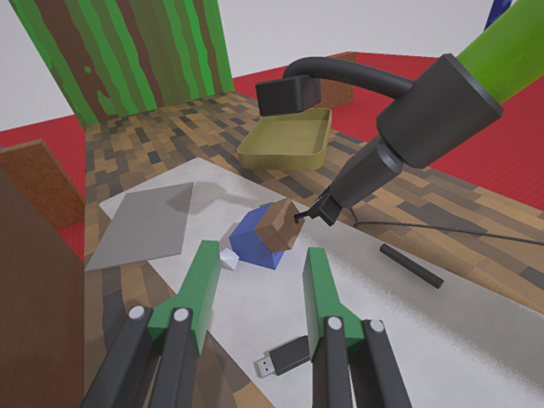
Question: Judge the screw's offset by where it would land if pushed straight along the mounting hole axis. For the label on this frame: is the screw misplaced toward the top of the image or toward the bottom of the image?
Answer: Top

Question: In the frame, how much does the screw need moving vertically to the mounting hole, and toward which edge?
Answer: 4.6 mm, toward the bottom edge

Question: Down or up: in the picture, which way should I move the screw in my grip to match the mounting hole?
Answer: down
